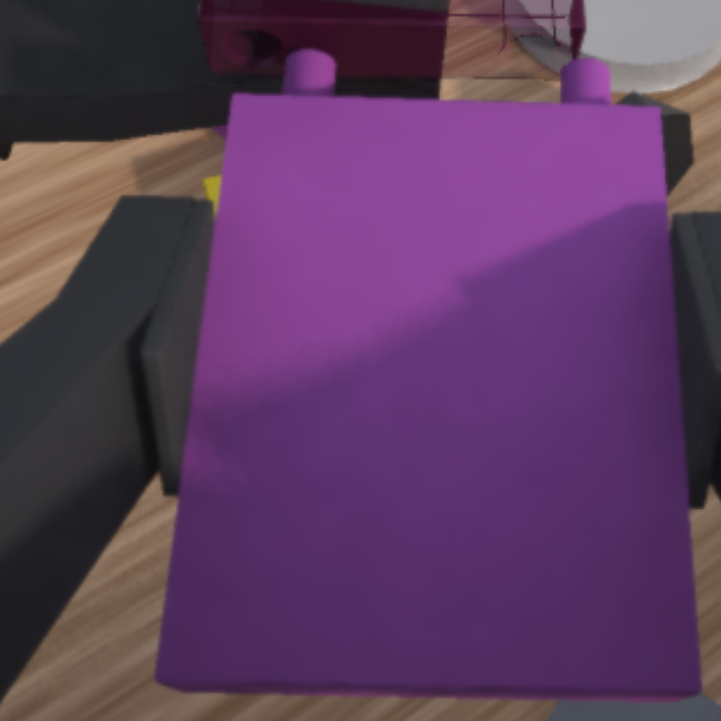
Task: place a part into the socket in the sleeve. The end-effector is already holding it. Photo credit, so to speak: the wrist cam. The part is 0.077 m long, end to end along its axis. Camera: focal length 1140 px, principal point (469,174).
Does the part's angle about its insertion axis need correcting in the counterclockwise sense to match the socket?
No.
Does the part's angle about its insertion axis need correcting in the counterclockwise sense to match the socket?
No.
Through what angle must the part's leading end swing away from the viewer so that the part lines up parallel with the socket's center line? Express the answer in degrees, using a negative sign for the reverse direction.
0
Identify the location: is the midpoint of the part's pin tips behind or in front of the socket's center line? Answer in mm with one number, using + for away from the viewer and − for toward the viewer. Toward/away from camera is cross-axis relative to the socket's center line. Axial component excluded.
1.3
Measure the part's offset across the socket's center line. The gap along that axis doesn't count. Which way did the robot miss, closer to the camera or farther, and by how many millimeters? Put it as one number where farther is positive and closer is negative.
+1.3 mm
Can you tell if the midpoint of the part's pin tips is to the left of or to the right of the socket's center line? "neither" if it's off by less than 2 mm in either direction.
right
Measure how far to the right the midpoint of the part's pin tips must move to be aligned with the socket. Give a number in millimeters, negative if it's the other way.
-7.3
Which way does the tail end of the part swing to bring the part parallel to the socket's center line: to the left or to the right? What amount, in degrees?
right, 2°
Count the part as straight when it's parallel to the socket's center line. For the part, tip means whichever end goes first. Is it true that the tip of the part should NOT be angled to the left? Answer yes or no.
no
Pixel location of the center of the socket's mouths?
(394,51)
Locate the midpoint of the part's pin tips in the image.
(448,64)
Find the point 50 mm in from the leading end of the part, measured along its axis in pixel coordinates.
(437,430)
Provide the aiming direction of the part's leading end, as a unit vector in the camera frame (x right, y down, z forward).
[0.02, -0.88, 0.47]
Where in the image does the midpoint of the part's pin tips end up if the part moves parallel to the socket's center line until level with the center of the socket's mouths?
(448,57)
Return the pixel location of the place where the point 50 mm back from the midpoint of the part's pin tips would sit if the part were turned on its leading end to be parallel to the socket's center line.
(456,431)
